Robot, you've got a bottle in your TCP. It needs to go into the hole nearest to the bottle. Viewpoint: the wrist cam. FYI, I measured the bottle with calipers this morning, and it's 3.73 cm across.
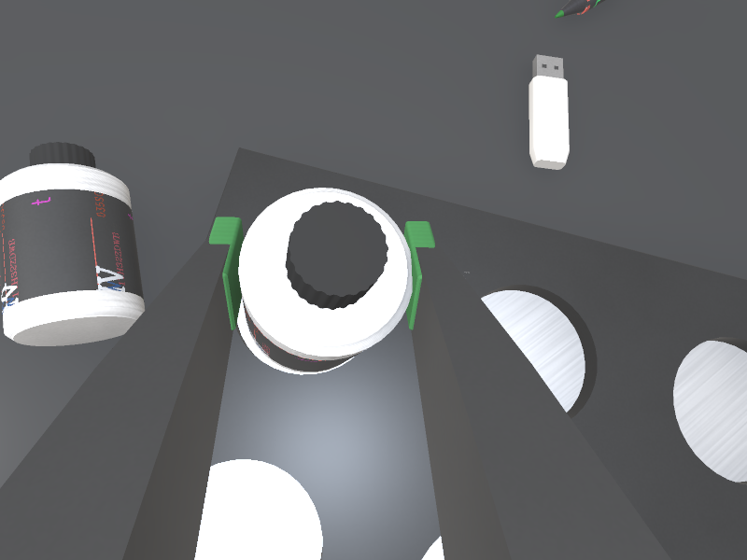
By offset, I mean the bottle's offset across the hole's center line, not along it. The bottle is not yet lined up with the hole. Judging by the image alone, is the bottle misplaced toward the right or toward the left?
Toward the right

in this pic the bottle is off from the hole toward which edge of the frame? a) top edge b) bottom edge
b

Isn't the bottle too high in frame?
No

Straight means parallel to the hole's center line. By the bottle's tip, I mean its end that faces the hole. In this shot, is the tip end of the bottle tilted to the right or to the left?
It's tilted to the left.

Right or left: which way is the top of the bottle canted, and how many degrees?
Right, 7 degrees
